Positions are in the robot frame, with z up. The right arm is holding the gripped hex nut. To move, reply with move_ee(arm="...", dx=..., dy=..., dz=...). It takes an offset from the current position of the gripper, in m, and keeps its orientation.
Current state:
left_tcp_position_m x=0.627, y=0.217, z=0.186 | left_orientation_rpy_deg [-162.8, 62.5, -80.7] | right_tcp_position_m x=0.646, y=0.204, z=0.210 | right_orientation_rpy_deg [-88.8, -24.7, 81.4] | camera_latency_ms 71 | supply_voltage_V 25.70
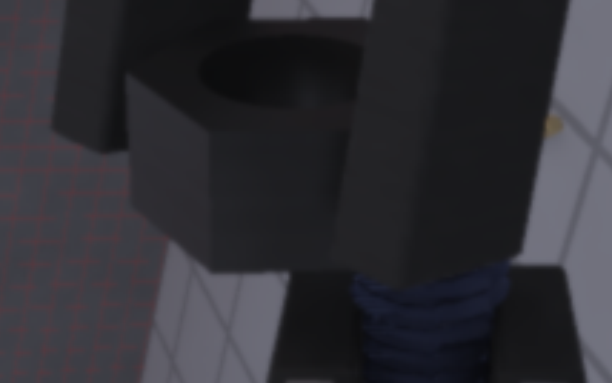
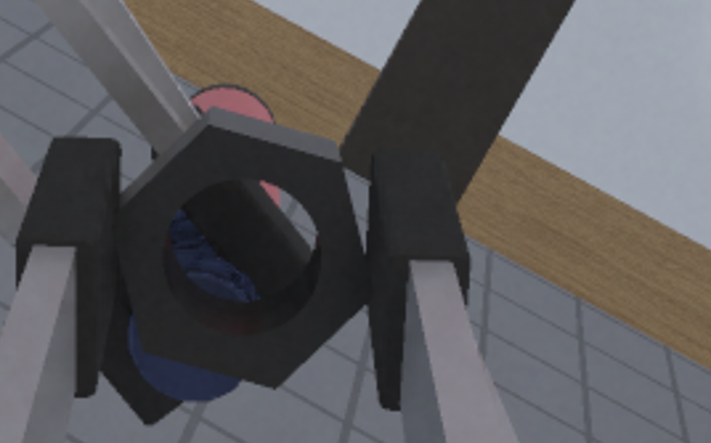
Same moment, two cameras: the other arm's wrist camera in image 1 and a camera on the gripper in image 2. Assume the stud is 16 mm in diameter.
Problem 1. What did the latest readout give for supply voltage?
25.70 V
